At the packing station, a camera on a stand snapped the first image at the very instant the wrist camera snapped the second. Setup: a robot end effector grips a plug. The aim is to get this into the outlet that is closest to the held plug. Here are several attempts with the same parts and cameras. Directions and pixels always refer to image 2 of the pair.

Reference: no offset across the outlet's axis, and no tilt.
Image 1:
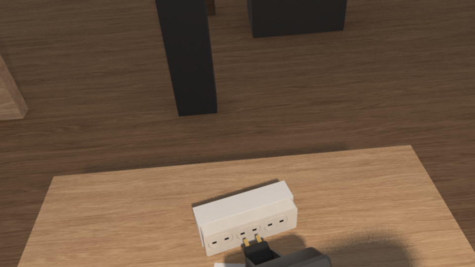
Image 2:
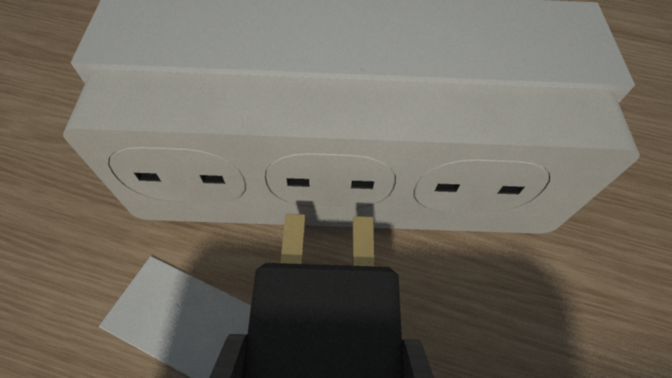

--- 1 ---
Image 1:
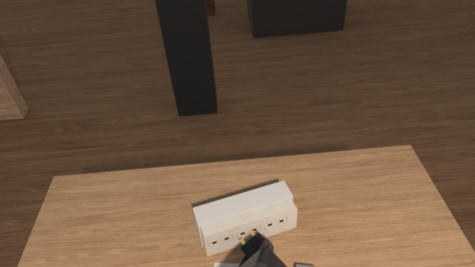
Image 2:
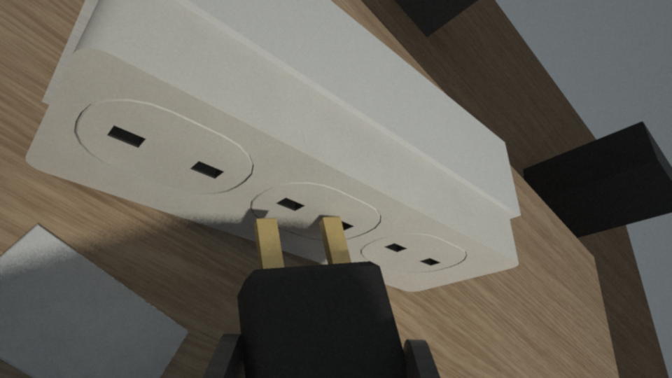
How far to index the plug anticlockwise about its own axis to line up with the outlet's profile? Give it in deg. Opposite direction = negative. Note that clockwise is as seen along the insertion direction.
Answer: -21
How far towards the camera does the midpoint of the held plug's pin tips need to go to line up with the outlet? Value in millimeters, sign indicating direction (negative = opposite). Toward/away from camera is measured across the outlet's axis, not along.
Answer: -2.7
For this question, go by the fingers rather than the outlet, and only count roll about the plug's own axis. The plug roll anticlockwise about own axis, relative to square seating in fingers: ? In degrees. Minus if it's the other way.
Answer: -19
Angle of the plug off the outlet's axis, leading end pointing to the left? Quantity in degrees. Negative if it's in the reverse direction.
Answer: 14
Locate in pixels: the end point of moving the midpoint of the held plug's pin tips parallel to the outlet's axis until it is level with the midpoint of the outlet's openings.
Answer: [298, 210]
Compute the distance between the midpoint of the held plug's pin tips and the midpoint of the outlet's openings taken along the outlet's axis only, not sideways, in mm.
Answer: 3.3 mm
